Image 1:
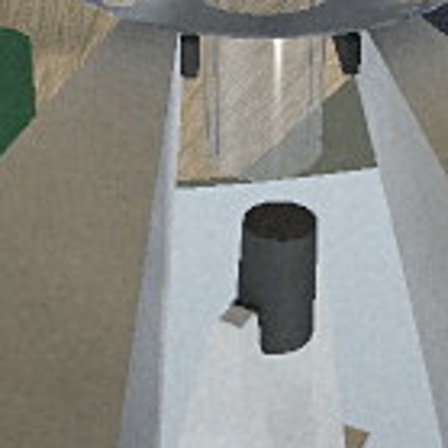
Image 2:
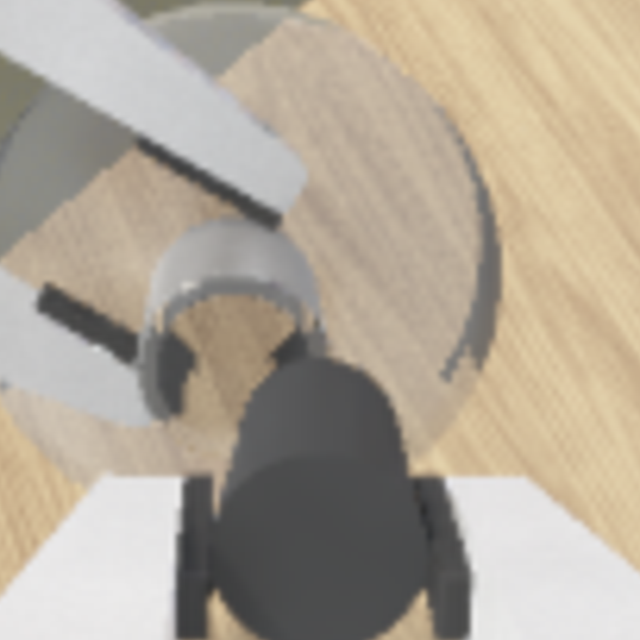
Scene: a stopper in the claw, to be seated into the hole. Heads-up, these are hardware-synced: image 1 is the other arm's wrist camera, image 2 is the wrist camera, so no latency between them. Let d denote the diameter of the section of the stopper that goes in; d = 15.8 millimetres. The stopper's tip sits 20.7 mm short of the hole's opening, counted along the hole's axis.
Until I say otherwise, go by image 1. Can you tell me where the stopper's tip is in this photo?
[280, 220]
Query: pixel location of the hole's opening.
[262, 150]
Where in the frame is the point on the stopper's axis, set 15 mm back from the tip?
[276, 279]
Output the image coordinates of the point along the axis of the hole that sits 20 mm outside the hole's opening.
[260, 238]
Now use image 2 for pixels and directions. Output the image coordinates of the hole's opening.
[233, 369]
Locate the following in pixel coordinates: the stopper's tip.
[319, 433]
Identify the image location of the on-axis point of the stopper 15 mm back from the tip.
[319, 491]
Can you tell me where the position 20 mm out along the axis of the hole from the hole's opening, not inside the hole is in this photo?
[233, 431]
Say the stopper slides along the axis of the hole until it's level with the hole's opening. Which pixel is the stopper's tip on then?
[309, 369]
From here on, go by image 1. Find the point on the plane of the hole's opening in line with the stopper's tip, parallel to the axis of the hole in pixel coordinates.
[283, 131]
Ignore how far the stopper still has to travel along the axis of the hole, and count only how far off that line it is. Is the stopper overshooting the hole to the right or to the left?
right
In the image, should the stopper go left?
Yes
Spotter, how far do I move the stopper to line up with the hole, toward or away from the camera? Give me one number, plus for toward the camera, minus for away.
+7.0 mm
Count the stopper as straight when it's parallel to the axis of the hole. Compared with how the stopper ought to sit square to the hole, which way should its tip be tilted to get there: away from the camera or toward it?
Toward it
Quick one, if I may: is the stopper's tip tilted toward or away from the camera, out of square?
Away
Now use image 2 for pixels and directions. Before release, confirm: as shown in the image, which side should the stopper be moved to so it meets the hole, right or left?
Left
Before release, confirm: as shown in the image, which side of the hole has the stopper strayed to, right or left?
Right
